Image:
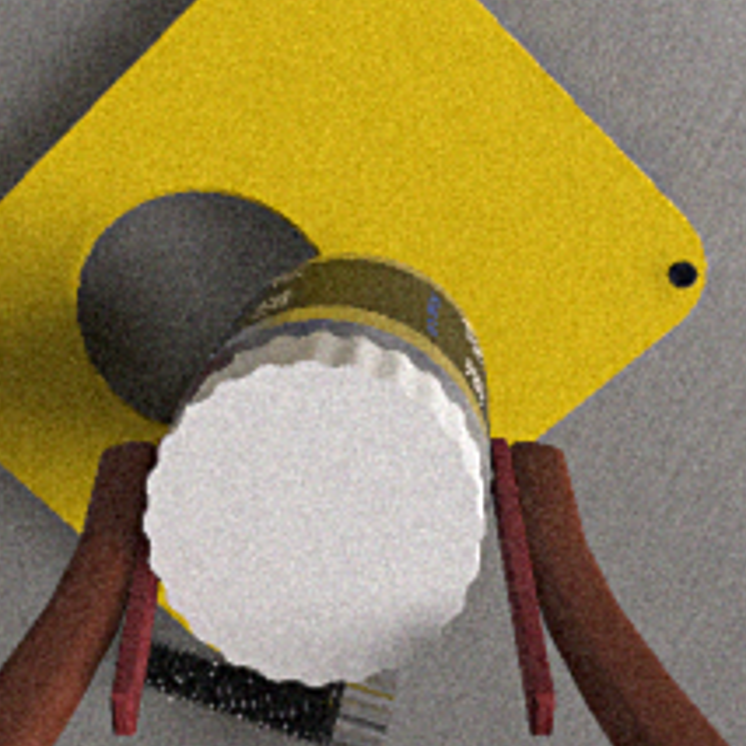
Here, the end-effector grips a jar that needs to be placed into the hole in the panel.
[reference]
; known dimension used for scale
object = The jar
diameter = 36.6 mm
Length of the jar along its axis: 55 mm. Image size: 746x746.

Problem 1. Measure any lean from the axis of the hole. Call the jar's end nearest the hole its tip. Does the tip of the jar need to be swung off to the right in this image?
No.
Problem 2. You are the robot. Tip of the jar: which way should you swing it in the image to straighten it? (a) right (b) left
b
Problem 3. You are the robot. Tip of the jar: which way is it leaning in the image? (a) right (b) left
a
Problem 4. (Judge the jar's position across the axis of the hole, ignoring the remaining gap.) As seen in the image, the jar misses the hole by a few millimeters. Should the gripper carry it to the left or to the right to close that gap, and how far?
To the left, 23.0 mm
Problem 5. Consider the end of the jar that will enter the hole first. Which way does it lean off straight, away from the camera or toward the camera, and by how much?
Away from the camera, 8°
